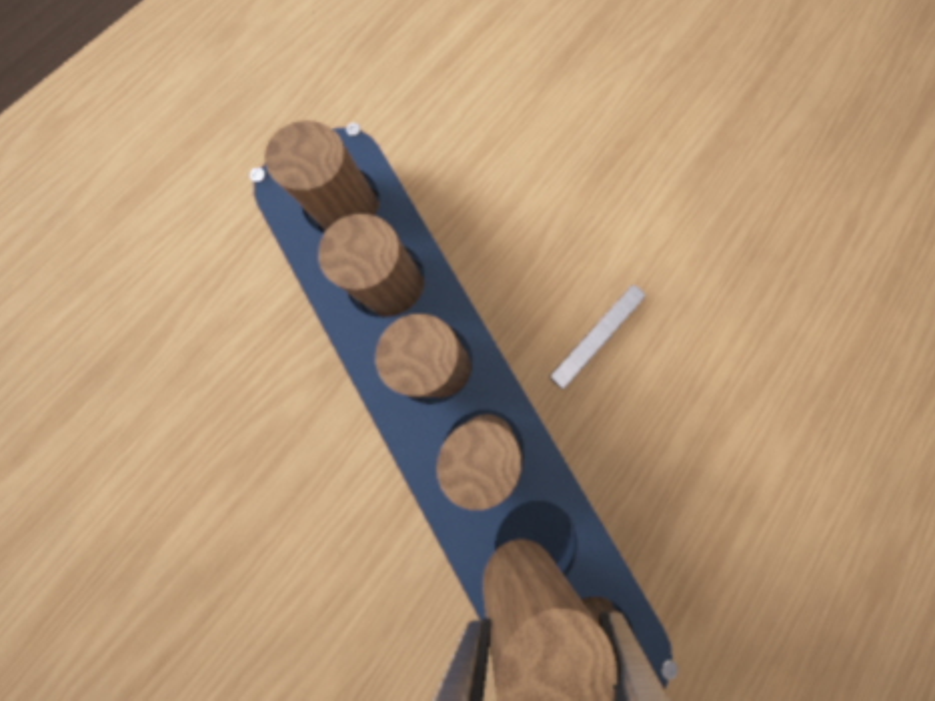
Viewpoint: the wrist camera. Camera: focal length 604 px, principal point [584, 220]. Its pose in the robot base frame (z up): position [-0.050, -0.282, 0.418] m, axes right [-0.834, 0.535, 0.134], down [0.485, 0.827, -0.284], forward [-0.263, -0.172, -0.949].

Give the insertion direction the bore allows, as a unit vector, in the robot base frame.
[0.00, 0.00, -1.00]

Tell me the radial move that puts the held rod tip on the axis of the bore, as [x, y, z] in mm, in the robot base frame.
[-9.3, -3.1, 0.0]

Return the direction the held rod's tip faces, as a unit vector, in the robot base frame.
[0.07, 0.01, -1.00]

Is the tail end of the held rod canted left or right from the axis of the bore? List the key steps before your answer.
Tip at [519, 580]
50 mm back along its center line: [536, 625]
If it were straight, that would be at [525, 637]
The difference has a component of 10.9 px right
At about 4.05 px/mm, that's 10.9 / 4.05 = 2.7 mm
Its tail end leans asin(2.7 / 50) = 3° that way, so its tip points left
=> right

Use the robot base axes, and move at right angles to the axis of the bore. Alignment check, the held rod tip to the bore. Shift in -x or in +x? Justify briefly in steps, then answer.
Move right ≈ 6.1 mm, along [-0.84, 0.54, 0.00]
Move down in the image ≈ -7.6 mm, along [0.54, 0.84, 0.00]
x: 6.1 × -0.84 + -7.6 × 0.54 = -9.2 mm
=> -x

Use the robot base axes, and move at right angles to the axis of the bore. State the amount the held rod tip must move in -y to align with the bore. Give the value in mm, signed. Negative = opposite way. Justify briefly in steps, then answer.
Move right ≈ 6.1 mm, along [-0.84, 0.54, 0.00]
Move down in the image ≈ -7.6 mm, along [0.54, 0.84, 0.00]
y: 6.1 × 0.54 + -7.6 × 0.84 = -3.1 mm
=> 3.1

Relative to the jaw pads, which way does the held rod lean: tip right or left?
left

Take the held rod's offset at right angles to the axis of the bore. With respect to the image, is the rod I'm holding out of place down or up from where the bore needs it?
down

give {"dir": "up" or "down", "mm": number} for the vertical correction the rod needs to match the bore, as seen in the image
{"dir": "up", "mm": 7.6}

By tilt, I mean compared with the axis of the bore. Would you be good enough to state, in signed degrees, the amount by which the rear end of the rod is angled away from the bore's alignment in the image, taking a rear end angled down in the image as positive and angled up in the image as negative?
-3°
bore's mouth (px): [536, 545]
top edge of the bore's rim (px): [537, 500]
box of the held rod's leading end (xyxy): [482, 539, 554, 622]
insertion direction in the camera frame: [-0.13, 0.28, 0.95]

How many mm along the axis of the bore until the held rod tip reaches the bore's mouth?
Hard to tell from nearly end-on: probably 5 to 30 mm. A side view would settle it.
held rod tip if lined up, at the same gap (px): [538, 553]
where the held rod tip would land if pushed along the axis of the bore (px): [518, 570]
